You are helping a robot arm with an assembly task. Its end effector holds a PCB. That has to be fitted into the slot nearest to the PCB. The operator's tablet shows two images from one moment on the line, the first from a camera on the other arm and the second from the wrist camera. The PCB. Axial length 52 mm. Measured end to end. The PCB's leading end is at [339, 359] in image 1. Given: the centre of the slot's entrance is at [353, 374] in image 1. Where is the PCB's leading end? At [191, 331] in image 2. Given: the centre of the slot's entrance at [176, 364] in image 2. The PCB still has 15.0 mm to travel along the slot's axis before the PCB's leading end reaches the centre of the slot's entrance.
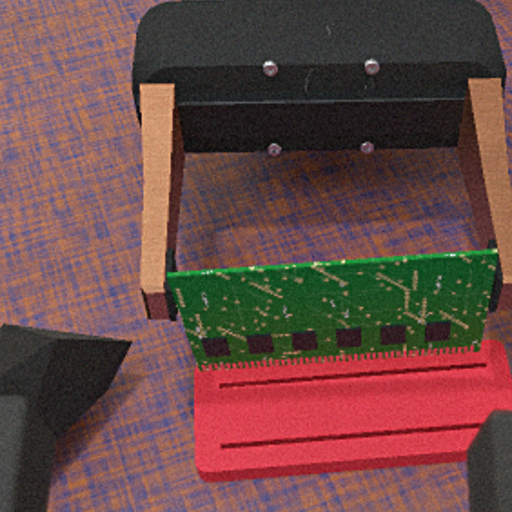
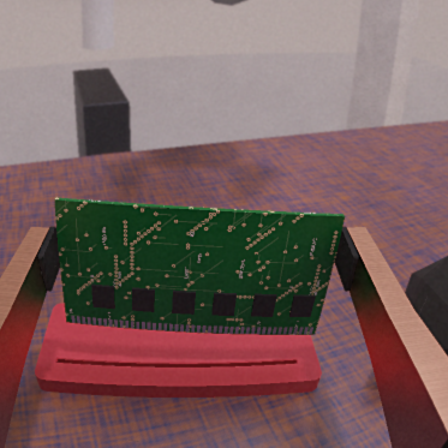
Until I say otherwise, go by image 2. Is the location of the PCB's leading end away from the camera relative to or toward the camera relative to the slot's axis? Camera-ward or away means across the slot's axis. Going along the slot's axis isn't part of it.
Away
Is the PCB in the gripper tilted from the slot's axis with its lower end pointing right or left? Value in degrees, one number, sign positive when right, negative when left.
-2.2
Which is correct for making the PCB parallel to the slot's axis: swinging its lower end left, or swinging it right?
Right
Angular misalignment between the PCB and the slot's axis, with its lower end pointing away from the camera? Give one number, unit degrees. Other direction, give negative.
-3.4
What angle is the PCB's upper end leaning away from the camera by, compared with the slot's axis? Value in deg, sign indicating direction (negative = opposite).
3.4
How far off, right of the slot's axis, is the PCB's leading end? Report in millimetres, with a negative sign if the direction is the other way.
5
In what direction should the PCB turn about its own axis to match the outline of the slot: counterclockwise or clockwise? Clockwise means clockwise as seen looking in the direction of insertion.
Counterclockwise
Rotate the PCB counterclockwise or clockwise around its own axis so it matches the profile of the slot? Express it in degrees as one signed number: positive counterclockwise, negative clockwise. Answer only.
2.1
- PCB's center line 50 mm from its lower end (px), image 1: [332, 265]
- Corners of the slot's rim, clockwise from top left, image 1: [225, 382], [480, 362], [481, 366], [225, 387]
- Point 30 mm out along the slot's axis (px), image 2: [176, 309]
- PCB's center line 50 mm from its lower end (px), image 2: [201, 212]
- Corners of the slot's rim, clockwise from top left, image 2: [62, 358], [291, 359], [292, 363], [61, 362]
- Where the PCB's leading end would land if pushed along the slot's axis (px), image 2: [190, 357]
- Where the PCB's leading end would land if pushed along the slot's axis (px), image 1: [339, 384]
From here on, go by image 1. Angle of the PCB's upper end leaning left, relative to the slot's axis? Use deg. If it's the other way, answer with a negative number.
1.9
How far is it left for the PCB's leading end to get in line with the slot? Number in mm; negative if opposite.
-5
